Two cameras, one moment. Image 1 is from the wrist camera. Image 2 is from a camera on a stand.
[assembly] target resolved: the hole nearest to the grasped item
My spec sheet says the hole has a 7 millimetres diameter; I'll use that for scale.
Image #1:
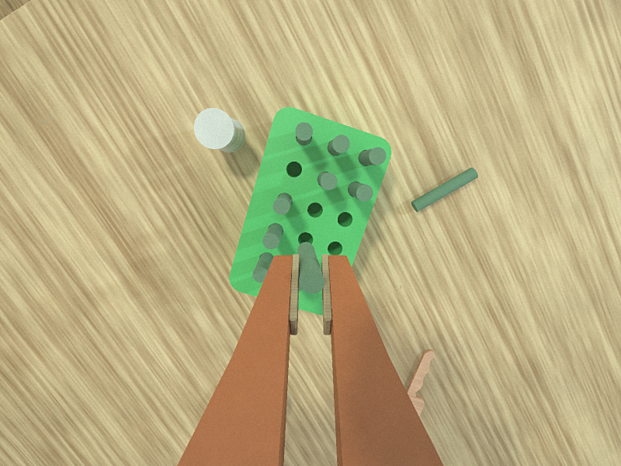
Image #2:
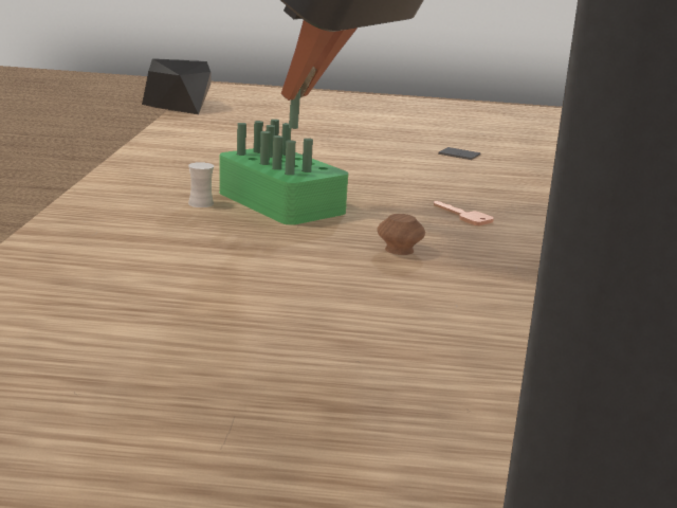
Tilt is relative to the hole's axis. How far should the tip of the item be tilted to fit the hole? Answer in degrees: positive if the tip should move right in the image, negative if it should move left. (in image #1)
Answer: +3°
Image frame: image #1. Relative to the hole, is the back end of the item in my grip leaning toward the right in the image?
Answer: Yes
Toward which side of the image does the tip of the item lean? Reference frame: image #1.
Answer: Left
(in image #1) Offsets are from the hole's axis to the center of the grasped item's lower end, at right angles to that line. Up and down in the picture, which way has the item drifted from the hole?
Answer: Up
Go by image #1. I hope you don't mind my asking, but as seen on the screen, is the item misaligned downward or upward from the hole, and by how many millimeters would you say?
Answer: Upward, 2 mm
